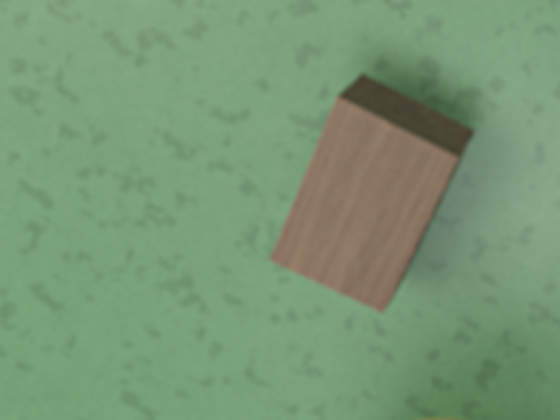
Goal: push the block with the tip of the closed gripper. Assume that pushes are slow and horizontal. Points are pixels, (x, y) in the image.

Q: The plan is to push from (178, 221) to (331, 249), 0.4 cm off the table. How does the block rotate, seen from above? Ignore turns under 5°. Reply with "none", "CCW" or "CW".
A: CCW
